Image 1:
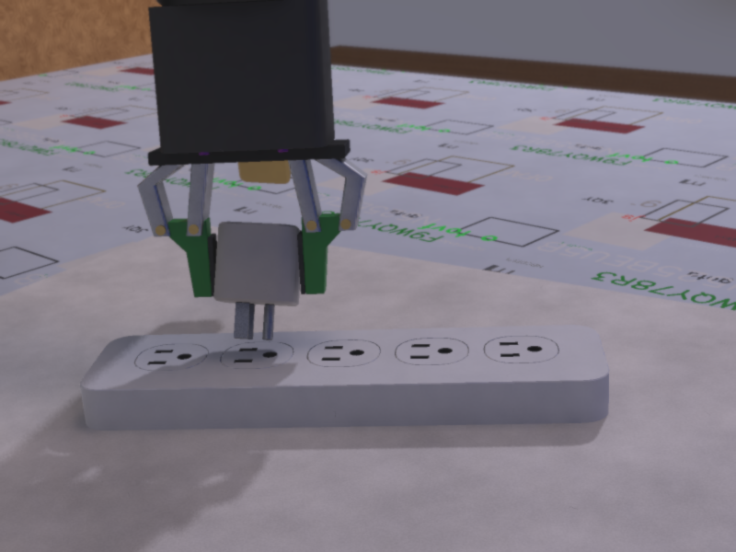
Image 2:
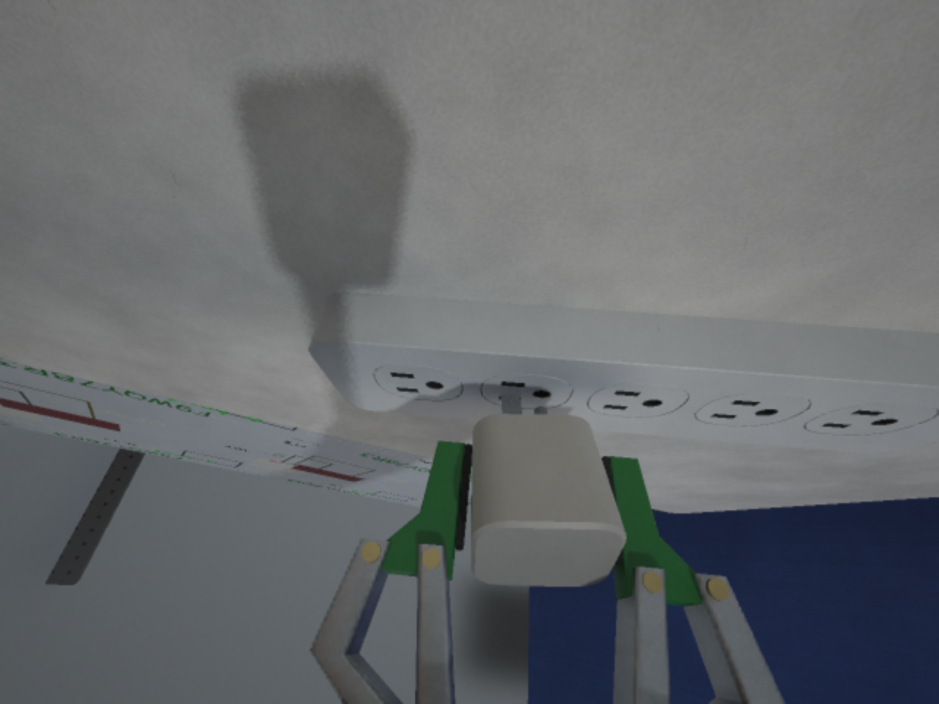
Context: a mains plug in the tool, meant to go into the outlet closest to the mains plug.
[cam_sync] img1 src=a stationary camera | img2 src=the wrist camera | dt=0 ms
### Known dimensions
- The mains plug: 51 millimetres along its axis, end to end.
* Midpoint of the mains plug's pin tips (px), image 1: x=254, y=339
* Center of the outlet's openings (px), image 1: x=257, y=354
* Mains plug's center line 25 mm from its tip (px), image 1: x=258, y=284
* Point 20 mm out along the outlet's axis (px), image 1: x=253, y=313
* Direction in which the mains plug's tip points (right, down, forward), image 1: [-0.05, 1.00, -0.06]
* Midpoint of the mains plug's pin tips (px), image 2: x=523, y=409
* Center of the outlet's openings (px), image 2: x=525, y=392
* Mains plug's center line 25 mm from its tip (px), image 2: x=532, y=469
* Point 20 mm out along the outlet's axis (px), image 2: x=524, y=447
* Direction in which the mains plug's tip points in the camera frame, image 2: [0.01, -0.59, 0.81]
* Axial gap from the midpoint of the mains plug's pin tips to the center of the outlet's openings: 7.1 mm
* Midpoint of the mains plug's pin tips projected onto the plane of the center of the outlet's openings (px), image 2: x=524, y=391
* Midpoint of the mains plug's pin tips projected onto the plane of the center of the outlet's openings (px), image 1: x=256, y=353
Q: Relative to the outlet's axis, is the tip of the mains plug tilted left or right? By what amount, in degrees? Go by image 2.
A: 7° left
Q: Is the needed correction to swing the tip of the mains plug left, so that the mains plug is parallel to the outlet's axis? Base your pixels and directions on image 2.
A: No
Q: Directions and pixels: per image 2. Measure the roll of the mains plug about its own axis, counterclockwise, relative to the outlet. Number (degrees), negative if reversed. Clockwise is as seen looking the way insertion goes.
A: 0
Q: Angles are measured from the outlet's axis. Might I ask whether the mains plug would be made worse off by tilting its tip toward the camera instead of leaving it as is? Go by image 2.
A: No
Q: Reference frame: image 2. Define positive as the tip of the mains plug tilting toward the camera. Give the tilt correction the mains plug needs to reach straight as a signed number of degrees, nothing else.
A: 23
